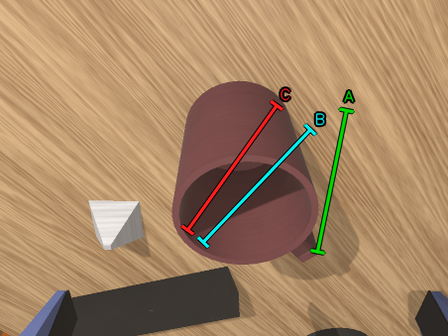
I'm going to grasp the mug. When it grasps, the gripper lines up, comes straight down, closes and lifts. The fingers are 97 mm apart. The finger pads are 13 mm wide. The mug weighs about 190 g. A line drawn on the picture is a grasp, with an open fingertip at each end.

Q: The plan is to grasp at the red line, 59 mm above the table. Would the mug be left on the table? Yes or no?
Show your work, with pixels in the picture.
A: Open fingertips: [187, 230] and [276, 105]
Way in: clear.
The fingers overlap it by 25 mm from their tips.
Width at the pads: 71 mm
Once gripped, the pads press on it head-on.
Weight: about 190 g
Center of mass: [246, 165], 17 mm horizontally from the middle of where it's gripped
The pads can hold that.
Answer: No
